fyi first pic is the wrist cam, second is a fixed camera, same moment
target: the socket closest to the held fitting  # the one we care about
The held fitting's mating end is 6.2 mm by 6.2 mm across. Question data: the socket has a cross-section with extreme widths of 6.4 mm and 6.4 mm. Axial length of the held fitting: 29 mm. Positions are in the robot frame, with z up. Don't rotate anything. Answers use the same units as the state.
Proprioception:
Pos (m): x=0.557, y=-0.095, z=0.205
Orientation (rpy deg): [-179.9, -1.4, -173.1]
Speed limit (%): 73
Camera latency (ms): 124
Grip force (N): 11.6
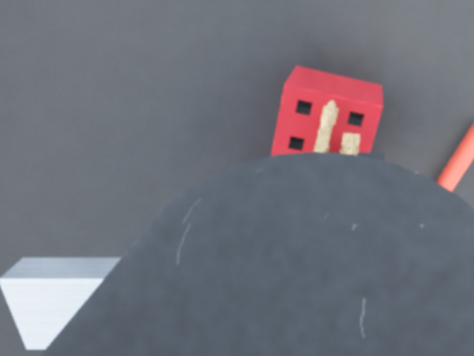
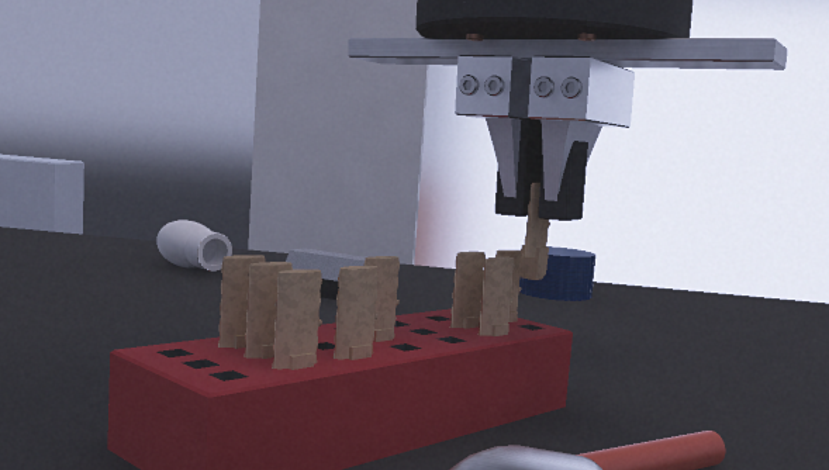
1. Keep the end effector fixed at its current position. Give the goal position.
x=0.557, y=-0.095, z=0.205
